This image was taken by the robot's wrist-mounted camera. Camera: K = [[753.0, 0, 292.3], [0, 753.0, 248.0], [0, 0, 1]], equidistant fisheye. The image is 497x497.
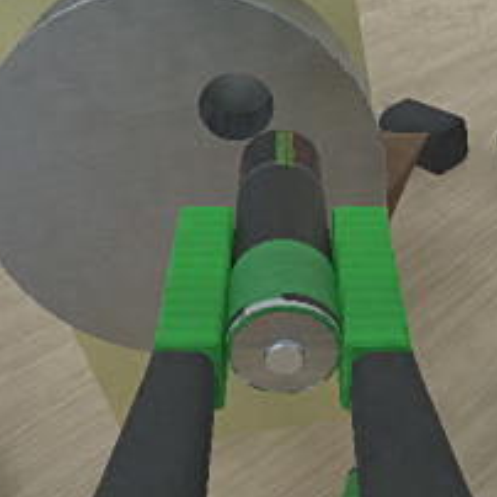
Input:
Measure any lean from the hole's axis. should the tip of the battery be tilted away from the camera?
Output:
no
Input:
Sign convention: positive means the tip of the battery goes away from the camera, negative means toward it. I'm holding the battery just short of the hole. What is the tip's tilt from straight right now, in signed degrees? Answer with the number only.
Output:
2
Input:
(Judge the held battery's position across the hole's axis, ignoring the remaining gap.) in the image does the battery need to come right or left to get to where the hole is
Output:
left
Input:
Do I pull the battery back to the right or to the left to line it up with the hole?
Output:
left
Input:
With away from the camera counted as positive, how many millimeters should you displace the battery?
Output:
0.8 mm
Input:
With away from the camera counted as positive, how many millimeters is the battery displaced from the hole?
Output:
-0.8 mm
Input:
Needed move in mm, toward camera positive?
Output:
-0.8 mm
